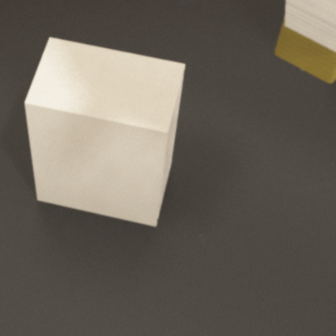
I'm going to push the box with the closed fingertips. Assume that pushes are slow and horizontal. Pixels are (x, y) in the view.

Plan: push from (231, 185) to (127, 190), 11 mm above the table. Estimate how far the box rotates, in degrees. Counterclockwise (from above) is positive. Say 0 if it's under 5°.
-22
